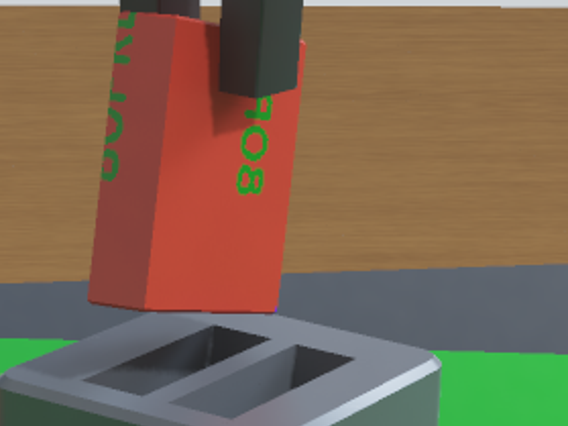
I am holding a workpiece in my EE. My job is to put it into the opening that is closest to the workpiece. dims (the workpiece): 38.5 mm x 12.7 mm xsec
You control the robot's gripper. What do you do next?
Swing the workpiece's top 5 degrees left and 14 degrees to the near side, pivoting on its lower end. Roll it 3 degrees counterclockwise, as seen from its top. Shift the workpiece 0.7 mm left and 1.0 mm to the near side. Then guide it straight in.
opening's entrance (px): (179, 358)
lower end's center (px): (184, 309)
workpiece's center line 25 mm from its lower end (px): (200, 171)
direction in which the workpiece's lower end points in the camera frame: [-0.11, 0.99, 0.01]
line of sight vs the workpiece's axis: 86 degrees
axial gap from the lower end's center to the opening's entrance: 9.1 mm
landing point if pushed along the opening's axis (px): (184, 357)
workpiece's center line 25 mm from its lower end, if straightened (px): (187, 175)
